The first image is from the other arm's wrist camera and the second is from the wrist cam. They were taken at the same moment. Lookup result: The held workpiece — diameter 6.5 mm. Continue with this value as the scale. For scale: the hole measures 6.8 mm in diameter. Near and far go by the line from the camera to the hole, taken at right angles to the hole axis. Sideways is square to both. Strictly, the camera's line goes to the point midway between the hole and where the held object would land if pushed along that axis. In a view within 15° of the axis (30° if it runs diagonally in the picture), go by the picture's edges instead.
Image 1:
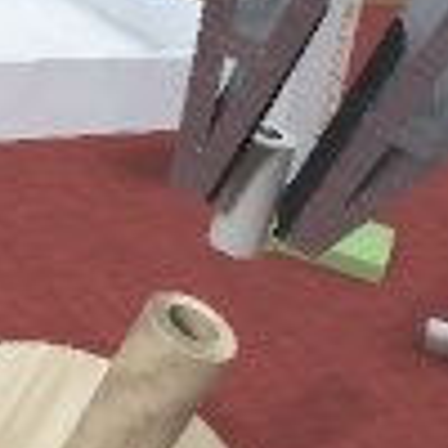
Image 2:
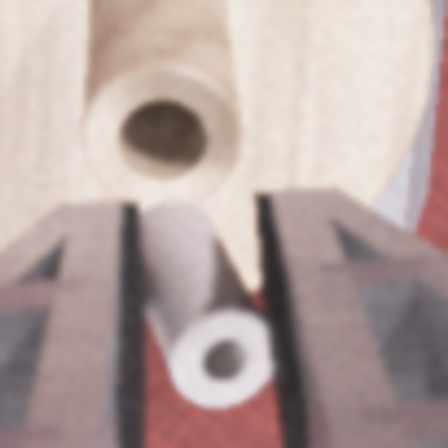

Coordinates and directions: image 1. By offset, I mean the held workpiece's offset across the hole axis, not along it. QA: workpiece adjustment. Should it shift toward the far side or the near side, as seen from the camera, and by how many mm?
Near side, 1.7 mm
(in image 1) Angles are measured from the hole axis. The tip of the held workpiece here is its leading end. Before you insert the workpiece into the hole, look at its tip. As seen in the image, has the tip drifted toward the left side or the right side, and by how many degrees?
The right side, 12 degrees
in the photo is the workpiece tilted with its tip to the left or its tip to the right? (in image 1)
right
